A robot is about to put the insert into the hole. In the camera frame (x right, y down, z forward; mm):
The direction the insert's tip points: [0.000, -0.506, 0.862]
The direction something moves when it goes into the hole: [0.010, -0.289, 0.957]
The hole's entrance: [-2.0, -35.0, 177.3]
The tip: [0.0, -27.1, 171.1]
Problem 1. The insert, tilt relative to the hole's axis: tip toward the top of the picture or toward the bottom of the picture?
up
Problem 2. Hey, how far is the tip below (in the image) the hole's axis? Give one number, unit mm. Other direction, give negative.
6
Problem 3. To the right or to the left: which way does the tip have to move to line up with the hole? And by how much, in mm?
2 mm left
